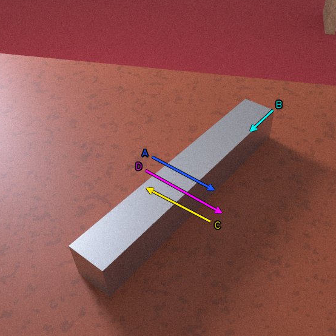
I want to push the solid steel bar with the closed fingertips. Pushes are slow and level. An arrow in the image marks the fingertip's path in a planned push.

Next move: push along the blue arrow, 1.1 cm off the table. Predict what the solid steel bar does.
It slides, and turns clockwise by about 30° (seen from above).
